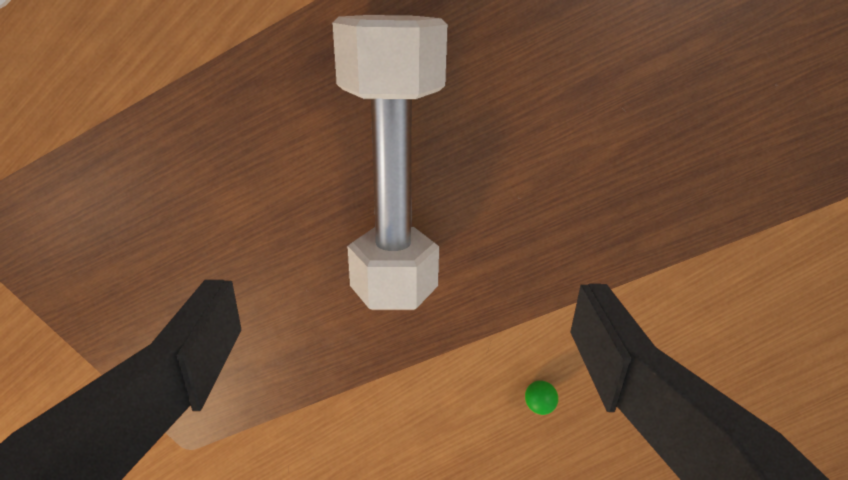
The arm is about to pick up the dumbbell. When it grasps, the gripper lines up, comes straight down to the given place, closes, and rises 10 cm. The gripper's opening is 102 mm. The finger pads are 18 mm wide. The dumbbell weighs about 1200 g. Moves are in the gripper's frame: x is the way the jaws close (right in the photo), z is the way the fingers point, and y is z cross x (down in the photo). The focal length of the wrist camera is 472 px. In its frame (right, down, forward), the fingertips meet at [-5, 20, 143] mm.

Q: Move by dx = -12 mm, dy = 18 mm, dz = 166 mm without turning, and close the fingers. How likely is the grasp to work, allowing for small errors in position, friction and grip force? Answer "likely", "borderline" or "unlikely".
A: borderline

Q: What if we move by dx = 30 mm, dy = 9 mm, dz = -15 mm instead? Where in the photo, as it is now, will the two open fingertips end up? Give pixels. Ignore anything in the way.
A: [331, 362] and [686, 364]

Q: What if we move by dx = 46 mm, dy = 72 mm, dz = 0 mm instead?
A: [393, 463] and [661, 463]

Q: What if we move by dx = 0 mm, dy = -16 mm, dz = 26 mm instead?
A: [255, 218] and [559, 222]

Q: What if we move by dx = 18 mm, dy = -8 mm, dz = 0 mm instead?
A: [295, 284] and [638, 288]

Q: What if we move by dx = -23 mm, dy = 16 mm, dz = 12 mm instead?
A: [188, 322] and [490, 325]

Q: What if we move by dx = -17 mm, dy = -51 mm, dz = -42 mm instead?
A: [10, 206] and [601, 215]
